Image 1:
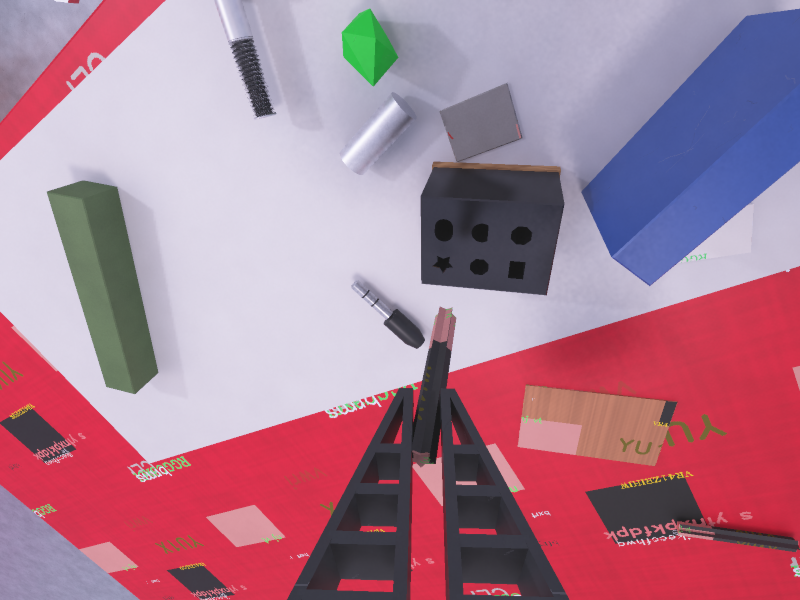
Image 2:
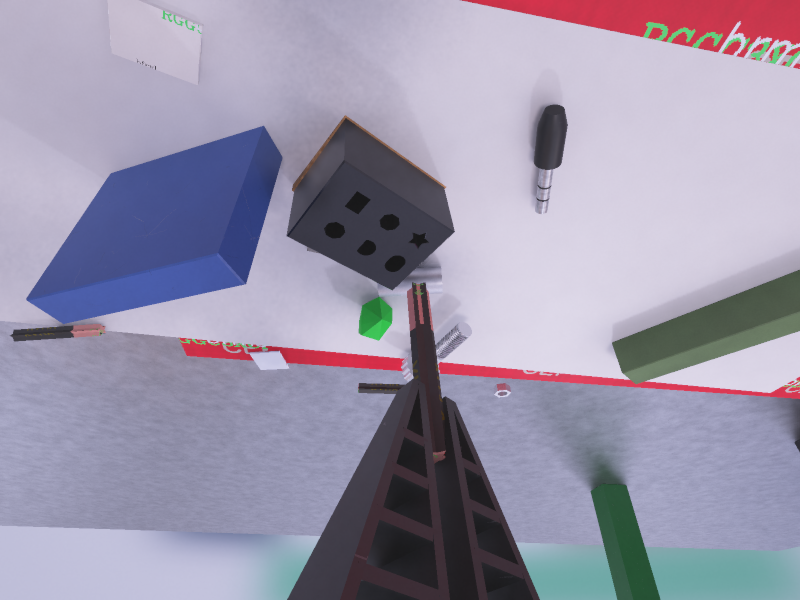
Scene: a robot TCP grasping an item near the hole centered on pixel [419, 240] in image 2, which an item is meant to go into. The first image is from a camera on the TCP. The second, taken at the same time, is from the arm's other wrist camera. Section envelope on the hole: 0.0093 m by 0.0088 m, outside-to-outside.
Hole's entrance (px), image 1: (443, 264)
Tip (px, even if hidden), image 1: (446, 313)
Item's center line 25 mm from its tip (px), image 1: (438, 355)
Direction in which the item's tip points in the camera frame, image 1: [0.19, -0.58, 0.79]
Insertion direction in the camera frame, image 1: [0.21, -0.58, 0.79]
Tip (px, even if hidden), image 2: (417, 288)
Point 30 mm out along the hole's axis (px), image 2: (426, 286)
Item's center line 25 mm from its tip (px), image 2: (422, 337)
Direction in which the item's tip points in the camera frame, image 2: [-0.04, -0.71, 0.70]
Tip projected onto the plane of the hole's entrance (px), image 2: (410, 231)
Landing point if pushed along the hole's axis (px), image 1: (456, 267)
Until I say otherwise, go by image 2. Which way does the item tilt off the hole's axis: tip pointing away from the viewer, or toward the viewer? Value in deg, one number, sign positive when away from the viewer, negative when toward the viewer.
1
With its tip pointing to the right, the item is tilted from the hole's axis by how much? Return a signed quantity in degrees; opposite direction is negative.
1
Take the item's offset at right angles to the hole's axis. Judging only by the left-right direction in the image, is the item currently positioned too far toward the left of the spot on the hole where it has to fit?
Yes
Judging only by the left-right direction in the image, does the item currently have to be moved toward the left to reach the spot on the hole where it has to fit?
No
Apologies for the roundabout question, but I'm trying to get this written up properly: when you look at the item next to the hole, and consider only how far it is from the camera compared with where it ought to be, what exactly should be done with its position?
Move it farther from the camera
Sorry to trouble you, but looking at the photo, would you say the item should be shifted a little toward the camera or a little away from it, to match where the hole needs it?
away
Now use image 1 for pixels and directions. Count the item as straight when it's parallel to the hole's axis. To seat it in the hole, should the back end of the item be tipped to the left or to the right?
left
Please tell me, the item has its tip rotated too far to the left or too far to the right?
Too far to the left.
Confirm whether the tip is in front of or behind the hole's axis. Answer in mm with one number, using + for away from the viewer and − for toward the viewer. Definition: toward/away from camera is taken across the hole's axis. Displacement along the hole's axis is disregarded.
0.3
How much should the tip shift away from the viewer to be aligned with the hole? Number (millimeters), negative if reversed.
-0.3
